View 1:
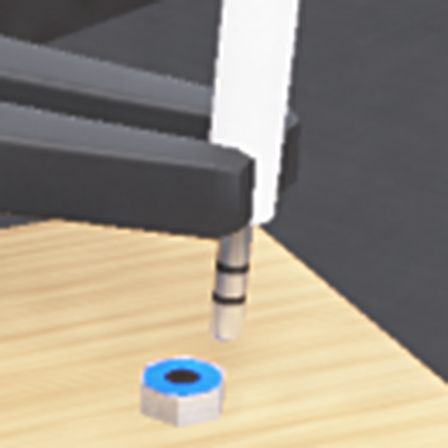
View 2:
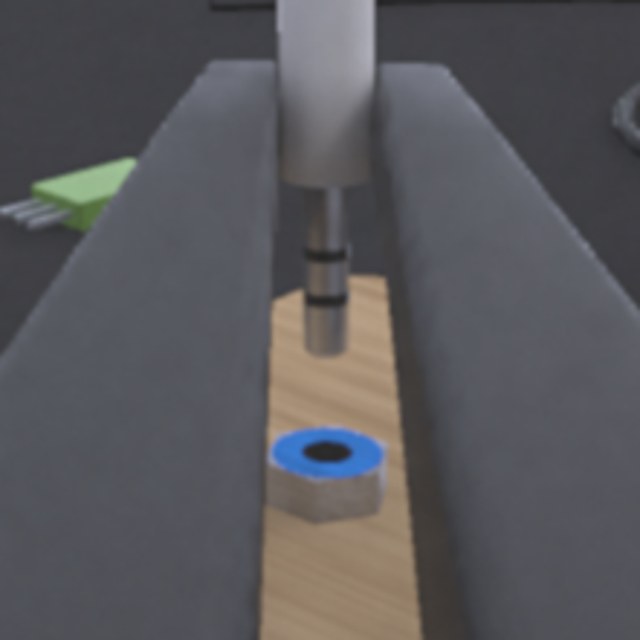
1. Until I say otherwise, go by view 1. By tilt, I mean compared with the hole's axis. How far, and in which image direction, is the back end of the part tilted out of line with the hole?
3.7° to the right
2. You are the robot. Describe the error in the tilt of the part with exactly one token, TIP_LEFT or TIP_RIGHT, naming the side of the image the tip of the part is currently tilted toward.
TIP_LEFT
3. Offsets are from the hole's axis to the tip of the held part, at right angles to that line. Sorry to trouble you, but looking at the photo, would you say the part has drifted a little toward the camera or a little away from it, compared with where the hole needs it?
toward
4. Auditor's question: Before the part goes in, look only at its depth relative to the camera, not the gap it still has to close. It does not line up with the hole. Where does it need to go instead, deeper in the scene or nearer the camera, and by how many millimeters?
Deeper in the scene, 1.7 mm
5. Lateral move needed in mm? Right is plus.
-4.3 mm
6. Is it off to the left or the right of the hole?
right
